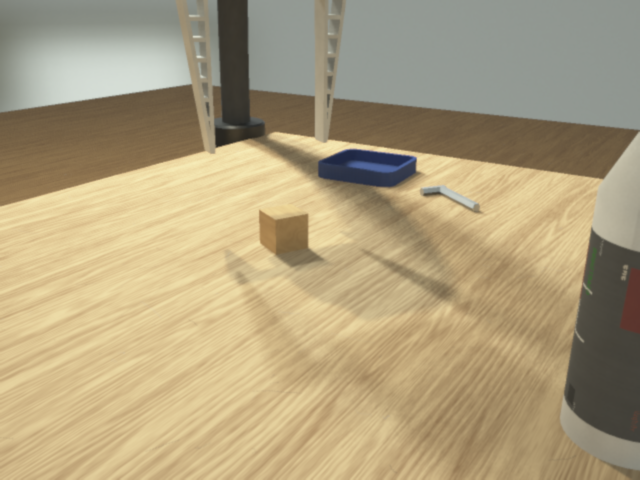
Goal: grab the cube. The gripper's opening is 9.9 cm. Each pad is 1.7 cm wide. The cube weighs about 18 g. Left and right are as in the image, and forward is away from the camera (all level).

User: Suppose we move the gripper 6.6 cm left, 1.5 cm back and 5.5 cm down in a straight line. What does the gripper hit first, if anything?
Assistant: Nothing
